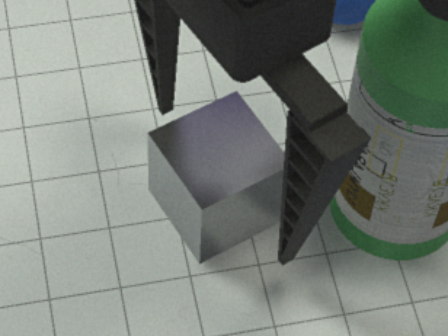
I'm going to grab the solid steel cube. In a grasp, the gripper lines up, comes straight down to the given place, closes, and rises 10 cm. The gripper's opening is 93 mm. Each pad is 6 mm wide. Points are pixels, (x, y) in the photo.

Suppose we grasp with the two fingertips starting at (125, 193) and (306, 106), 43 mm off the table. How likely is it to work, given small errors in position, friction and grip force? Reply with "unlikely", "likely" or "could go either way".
likely
